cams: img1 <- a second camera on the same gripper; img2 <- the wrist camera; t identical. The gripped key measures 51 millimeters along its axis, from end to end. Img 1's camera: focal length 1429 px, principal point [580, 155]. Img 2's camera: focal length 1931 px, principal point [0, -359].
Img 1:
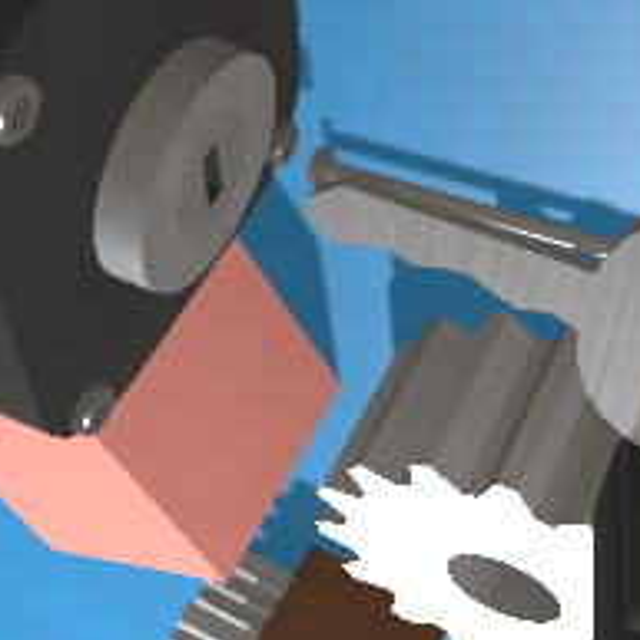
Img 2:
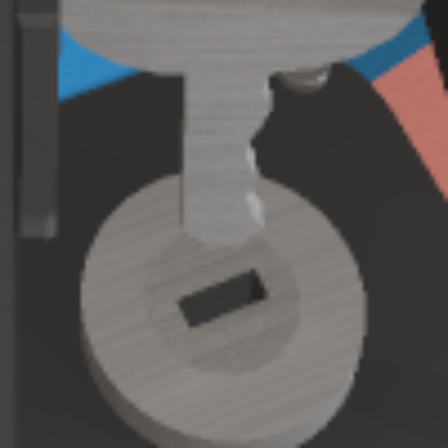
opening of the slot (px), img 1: [213, 174]
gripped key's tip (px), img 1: [311, 200]
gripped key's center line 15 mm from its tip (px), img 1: [465, 255]
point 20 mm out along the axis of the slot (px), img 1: [416, 253]
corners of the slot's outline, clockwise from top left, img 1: [218, 138], [223, 188], [208, 209], [202, 159]
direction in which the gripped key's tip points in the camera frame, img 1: [-0.94, -0.32, 0.16]
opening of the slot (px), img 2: [222, 298]
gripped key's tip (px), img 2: [223, 234]
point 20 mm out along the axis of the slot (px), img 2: [239, 179]
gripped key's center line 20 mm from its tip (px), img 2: [230, 103]
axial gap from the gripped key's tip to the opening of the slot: 9.2 mm
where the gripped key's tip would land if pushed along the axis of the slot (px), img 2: [216, 286]
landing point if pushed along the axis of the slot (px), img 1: [219, 165]

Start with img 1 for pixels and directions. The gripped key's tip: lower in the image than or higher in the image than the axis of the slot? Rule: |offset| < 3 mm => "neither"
neither

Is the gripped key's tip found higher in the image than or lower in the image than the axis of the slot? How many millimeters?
1.0 mm higher

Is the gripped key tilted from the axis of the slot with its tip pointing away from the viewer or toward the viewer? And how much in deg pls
1° away

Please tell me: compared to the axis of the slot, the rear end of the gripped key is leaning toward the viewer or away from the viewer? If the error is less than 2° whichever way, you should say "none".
none

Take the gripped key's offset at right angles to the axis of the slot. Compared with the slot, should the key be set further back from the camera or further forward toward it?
Further forward

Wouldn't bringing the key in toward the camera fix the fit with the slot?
Yes

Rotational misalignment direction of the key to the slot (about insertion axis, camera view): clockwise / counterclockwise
clockwise

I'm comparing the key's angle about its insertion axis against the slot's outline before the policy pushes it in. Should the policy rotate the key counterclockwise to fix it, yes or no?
Yes.

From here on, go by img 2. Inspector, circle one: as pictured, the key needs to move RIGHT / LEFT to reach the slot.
Right

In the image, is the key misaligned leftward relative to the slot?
Yes
